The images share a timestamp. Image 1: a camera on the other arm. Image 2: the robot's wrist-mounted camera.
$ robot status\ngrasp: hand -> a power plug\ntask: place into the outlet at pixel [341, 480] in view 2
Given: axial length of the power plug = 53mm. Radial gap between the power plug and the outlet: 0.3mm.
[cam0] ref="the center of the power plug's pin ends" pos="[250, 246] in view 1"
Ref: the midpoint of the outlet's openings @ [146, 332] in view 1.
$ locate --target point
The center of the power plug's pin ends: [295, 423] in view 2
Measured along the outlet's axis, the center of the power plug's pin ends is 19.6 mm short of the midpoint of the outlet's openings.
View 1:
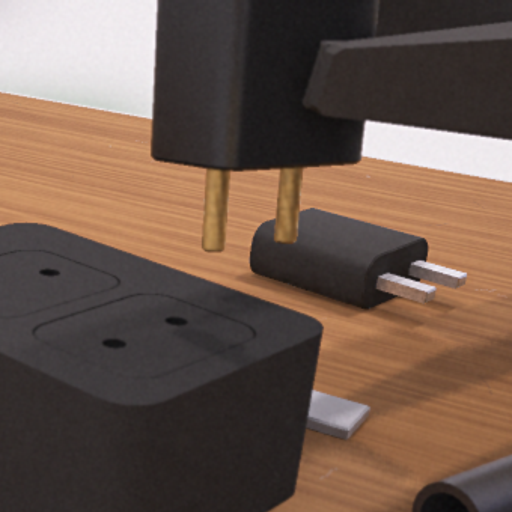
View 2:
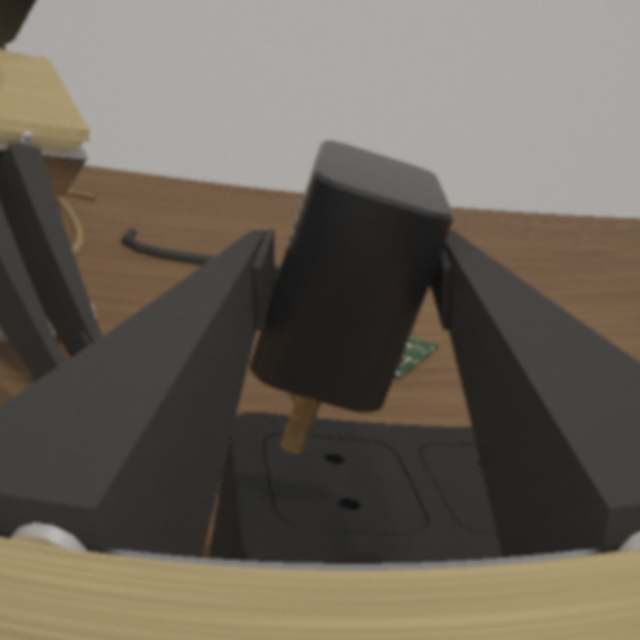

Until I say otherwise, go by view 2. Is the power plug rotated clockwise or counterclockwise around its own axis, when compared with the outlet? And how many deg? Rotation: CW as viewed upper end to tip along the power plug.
clockwise, 10°
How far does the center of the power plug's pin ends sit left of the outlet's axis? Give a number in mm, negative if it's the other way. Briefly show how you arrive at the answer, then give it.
Tip at [295, 423], outlet at [341, 480]
Gap along the axis ≈ 19.6 mm
Pushed straight in, it lands at [279, 502]
Its miss has a component of 56.1 px left
Scale that way ≈ 4.81 px/mm
Offset = 56.1 / 4.81 = 11.7 mm
Answer: 11.7
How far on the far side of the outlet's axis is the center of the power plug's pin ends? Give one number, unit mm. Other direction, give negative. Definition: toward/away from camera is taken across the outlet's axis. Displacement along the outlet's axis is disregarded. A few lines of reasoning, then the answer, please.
View 2: tip at [295, 423], outlet at [341, 480]
View 1: tip at [250, 246], outlet at [146, 332]
Let g be the gap along the axis, d the offset away from view 2's camera, and s the offset to the right in view 2
s ≈ -11.6 mm
In view 2 it looks 9.2 mm out along the axis: 0.86 g + 0.52 d + 0.02 s = 9.2
In view 1 it looks 18.3 mm across the axis (right is positive): -0.8 d - 0.6 s = 18.3
Solving: g = 19.5 mm, d = -14.2 mm
Answer: -14.2
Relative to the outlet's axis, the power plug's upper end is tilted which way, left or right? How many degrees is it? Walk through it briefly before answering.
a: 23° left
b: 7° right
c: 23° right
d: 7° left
Tip at [295, 423]
50 mm back along its center line: [377, 190]
If it were straight, that would be at [343, 179]
The difference has a component of 35.6 px right
At about 5.62 px/mm, that's 35.6 / 5.62 = 6.3 mm
Its upper end leans asin(6.3 / 50) = 7° that way, so its tip points left
Answer: b
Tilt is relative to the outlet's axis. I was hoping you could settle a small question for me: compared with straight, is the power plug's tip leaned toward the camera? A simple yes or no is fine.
No
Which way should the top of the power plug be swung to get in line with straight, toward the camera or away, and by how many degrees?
Away from the camera, 2°
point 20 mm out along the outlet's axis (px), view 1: [154, 235]
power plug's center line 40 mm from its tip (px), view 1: [267, 19]
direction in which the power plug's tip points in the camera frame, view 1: [-0.03, 0.93, 0.36]
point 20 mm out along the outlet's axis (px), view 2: [359, 403]
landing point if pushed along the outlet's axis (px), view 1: [237, 341]
